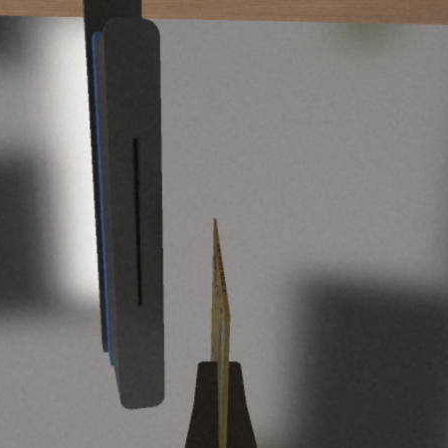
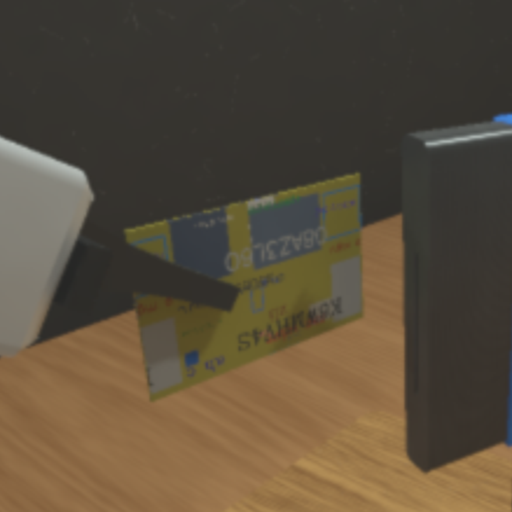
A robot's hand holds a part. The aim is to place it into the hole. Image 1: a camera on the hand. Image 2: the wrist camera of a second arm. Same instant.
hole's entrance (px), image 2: [415, 326]
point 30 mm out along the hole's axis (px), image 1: [151, 247]
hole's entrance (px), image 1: [138, 226]
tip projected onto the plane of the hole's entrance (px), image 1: [207, 290]
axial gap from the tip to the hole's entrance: 8 mm
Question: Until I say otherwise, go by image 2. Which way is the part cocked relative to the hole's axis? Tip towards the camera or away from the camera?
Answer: away
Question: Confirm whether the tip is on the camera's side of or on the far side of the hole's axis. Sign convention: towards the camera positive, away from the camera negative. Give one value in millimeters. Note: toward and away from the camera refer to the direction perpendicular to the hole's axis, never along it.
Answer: -11
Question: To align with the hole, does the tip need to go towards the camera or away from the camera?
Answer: towards
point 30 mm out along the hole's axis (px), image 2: [339, 347]
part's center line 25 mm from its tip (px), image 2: [305, 266]
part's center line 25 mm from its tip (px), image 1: [215, 326]
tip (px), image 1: [213, 298]
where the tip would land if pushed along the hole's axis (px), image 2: [380, 244]
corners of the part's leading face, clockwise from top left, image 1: [213, 222], [216, 222], [213, 366], [210, 366]
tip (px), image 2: [361, 248]
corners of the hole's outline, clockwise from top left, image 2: [414, 256], [416, 257], [416, 391], [415, 389]
